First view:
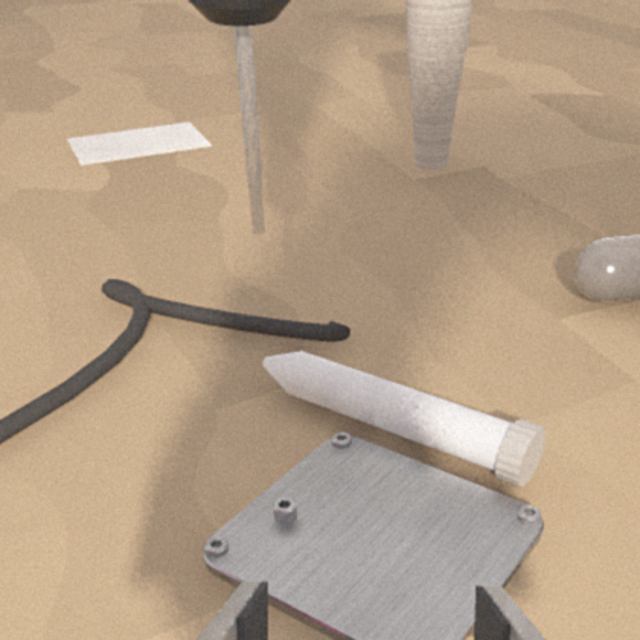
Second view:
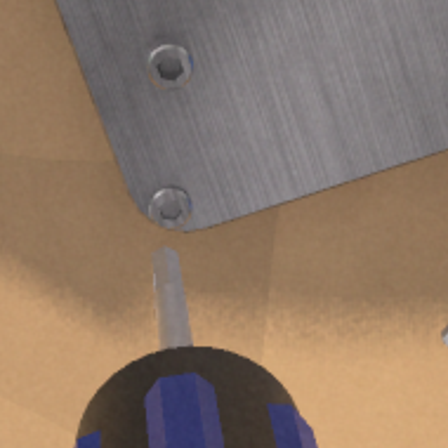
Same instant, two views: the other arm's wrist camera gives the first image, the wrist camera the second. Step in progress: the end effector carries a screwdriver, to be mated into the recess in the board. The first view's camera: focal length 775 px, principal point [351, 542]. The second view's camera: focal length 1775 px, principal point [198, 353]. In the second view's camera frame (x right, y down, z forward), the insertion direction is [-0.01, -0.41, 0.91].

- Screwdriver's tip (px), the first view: [258, 232]
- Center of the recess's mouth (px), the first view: [284, 504]
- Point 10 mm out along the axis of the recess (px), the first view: [281, 475]
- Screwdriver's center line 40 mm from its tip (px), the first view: [240, 5]
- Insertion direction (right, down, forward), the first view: [0.02, 0.73, 0.69]
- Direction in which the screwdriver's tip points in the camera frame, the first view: [-0.01, 0.69, 0.72]
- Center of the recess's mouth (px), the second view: [170, 68]
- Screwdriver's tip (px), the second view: [164, 259]
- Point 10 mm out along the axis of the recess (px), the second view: [169, 87]
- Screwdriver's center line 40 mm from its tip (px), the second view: [189, 443]
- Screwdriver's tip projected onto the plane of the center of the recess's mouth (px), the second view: [168, 64]
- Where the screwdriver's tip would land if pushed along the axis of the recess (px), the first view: [285, 503]
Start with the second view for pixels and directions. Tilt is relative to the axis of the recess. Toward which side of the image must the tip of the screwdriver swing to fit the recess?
Right
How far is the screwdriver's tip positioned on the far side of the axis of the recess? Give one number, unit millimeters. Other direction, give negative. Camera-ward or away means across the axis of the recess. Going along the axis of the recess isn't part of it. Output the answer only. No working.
-0.5
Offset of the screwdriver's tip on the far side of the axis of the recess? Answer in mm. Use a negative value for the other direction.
-0.5
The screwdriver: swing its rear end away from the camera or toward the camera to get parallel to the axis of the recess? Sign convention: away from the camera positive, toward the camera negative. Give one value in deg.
0
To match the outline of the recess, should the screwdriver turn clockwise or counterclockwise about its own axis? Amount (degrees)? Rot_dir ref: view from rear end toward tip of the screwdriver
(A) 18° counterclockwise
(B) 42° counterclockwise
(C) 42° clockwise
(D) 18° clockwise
A
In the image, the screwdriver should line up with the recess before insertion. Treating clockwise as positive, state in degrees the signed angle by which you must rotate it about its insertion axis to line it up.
-18°
